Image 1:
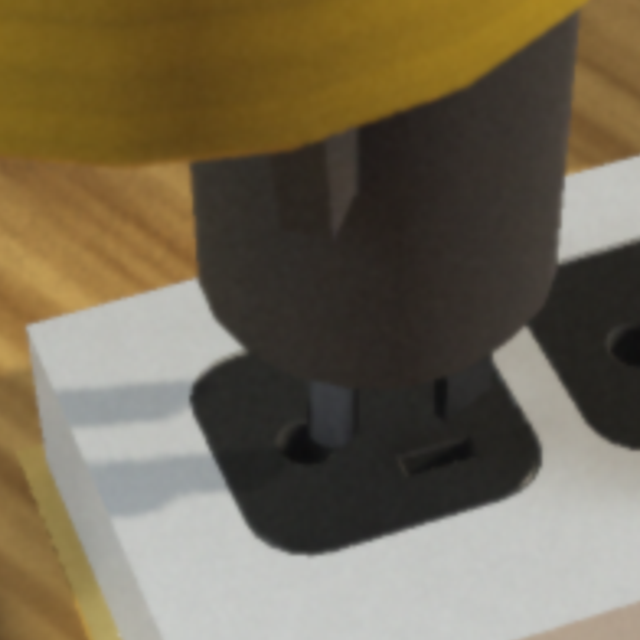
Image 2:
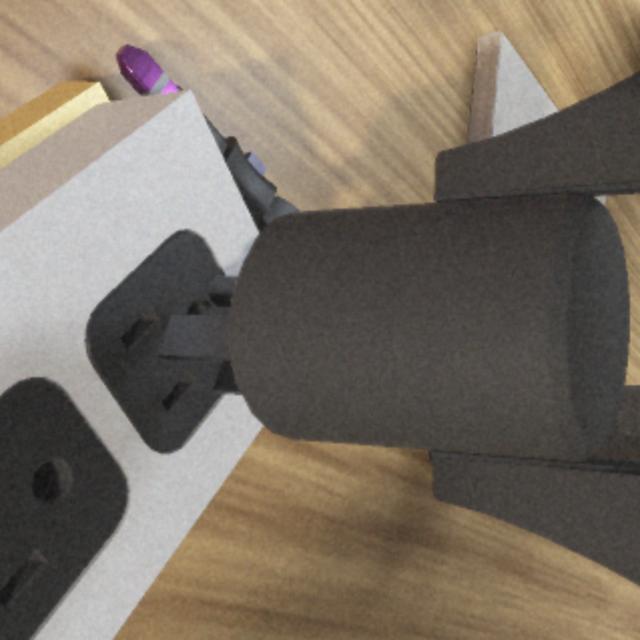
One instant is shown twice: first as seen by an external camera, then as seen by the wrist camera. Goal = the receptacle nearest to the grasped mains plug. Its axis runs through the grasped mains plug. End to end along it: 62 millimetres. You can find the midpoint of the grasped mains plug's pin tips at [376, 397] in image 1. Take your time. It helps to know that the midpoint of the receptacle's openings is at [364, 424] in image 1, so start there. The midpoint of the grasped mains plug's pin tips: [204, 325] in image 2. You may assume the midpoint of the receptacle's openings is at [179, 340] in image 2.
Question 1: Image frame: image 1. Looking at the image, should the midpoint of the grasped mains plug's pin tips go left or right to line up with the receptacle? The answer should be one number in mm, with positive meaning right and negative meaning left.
-1
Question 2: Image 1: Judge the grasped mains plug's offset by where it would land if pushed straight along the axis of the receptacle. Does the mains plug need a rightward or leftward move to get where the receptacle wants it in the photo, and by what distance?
Leftward, 1 mm
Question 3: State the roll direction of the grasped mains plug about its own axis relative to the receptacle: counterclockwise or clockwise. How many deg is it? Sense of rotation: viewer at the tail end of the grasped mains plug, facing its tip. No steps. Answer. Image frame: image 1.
24.6 degrees counterclockwise
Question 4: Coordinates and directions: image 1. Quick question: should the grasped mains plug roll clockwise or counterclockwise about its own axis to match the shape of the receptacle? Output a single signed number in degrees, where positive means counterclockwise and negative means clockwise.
-24.6
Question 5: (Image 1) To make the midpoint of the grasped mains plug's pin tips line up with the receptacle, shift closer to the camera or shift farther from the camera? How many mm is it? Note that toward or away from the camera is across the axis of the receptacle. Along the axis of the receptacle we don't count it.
3 mm farther
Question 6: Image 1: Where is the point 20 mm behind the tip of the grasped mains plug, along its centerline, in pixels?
[377, 242]
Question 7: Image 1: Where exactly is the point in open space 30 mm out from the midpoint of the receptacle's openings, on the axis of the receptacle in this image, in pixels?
[365, 193]
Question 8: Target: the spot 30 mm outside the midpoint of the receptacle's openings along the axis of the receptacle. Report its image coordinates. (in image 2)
[340, 342]
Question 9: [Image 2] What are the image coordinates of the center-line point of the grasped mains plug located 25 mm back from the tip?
[344, 326]
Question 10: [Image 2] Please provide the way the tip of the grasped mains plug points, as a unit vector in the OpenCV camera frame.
[-0.91, -0.01, 0.42]
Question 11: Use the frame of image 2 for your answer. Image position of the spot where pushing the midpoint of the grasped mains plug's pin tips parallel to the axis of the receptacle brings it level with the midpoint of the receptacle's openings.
[170, 325]
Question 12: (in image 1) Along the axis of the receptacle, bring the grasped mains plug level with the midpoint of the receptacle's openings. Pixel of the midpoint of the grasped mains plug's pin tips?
[375, 446]
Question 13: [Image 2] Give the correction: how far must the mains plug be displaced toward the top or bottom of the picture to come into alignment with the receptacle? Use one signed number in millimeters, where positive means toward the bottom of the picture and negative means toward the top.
+2 mm
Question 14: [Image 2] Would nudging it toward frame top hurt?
Yes
